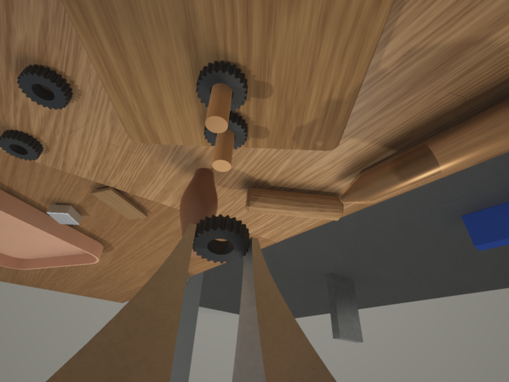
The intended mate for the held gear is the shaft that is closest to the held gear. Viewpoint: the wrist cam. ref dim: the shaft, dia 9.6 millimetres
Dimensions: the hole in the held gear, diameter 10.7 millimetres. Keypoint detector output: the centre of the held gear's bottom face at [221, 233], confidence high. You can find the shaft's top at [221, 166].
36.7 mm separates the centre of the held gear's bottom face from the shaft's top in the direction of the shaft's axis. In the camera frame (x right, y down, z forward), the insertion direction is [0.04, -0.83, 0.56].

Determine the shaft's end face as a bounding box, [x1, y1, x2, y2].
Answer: [212, 159, 231, 171]

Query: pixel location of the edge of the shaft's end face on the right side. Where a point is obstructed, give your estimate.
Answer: [231, 167]

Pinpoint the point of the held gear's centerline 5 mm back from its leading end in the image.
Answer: [220, 242]

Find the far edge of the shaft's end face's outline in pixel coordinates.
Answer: [221, 171]

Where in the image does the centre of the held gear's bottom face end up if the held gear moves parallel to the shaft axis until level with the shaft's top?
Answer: [229, 166]

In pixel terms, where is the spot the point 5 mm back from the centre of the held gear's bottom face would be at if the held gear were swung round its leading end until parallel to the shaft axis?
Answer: [220, 244]

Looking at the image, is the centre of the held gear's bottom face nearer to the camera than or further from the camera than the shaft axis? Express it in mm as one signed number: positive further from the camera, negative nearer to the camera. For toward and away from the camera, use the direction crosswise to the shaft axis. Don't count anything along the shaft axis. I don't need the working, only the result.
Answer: -1

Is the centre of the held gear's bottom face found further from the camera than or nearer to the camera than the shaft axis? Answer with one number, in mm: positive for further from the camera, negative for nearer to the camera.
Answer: -1

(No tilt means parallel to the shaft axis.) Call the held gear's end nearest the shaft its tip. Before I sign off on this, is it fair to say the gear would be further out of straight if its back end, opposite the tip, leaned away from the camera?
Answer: No
